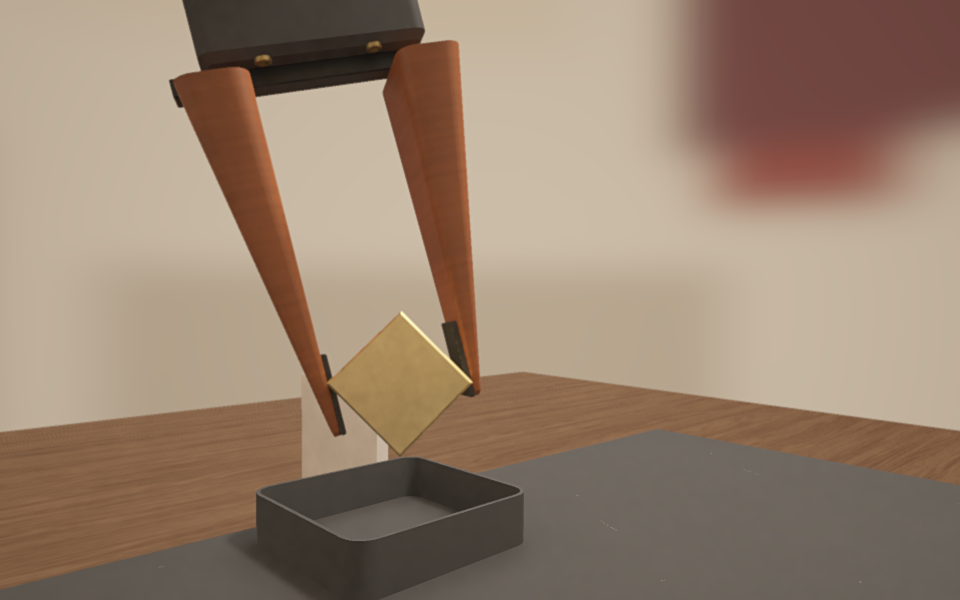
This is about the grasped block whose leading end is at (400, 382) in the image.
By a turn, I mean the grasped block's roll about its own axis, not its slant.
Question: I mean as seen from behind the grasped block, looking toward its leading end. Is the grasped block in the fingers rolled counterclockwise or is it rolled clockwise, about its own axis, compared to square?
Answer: clockwise
